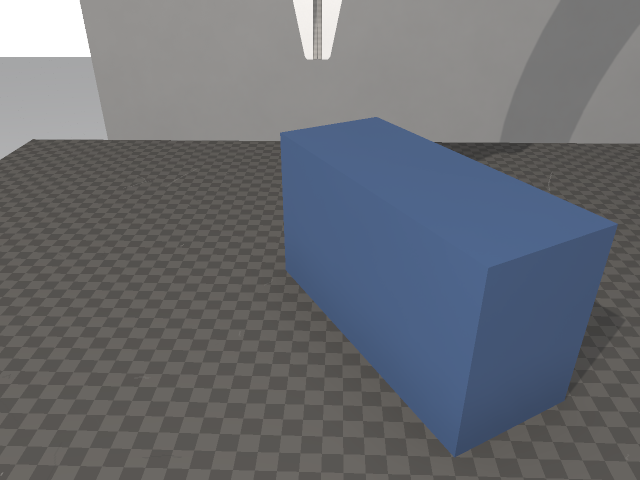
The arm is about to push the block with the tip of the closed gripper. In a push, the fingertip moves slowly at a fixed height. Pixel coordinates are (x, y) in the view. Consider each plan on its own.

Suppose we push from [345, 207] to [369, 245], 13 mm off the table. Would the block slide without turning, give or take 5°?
Yes.

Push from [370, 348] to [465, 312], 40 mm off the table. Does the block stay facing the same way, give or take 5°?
No.

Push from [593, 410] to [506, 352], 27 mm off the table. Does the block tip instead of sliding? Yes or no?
No
